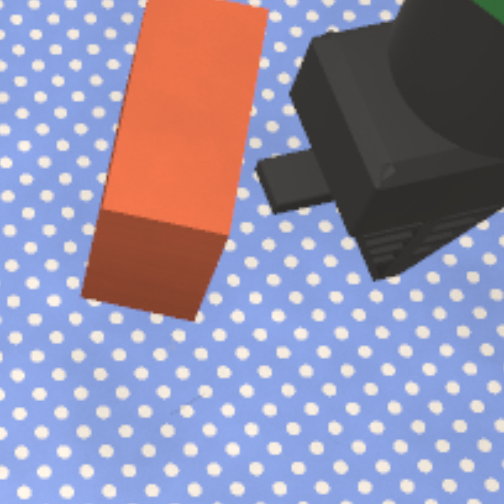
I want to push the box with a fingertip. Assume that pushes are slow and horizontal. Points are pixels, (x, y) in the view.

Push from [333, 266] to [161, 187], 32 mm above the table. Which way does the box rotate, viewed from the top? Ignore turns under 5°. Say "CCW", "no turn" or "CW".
CW

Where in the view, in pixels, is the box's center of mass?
[172, 156]

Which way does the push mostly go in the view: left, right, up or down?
left
